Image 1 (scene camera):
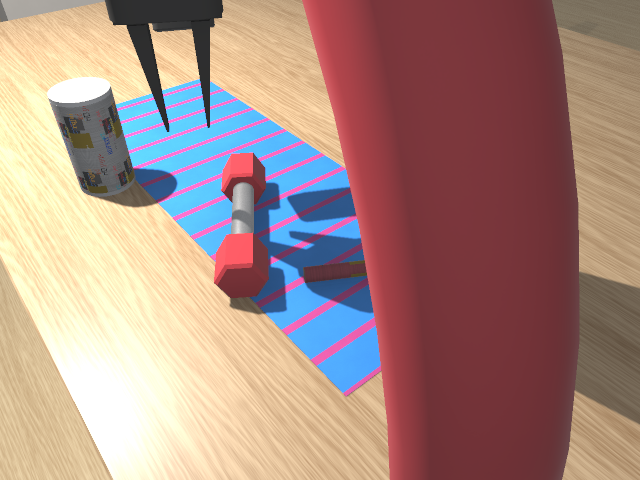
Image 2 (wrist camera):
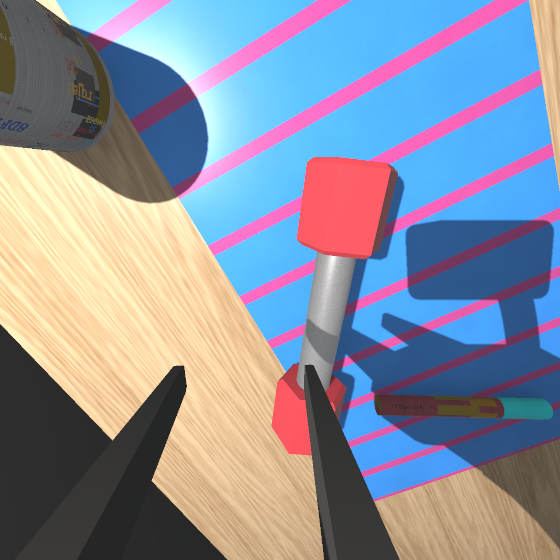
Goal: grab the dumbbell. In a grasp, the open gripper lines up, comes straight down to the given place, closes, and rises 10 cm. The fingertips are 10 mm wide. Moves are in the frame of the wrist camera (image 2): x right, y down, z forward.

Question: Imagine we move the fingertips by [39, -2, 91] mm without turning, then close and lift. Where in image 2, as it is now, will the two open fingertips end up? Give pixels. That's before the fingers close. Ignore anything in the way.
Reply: [295, 323] and [353, 323]

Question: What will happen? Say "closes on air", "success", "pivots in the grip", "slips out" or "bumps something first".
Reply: slips out

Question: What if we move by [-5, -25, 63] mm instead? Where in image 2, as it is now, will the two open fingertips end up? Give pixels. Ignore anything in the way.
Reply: [214, 289] and [284, 289]

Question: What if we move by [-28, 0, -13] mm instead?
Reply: [64, 391] and [204, 390]

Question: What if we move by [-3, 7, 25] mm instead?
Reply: [198, 372] and [291, 372]
